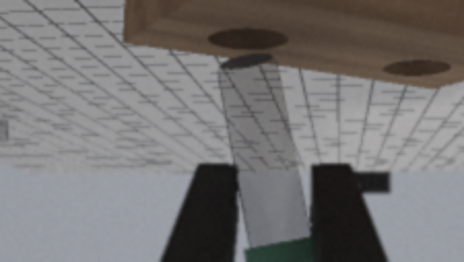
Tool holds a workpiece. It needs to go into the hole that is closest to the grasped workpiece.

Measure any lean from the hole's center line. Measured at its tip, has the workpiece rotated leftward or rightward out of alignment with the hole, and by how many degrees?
Leftward, 11°

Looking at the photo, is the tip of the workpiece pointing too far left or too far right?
It's pointing too far left.

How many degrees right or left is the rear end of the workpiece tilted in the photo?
11° right.

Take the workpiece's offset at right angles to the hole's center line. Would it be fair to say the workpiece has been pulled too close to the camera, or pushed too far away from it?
pushed
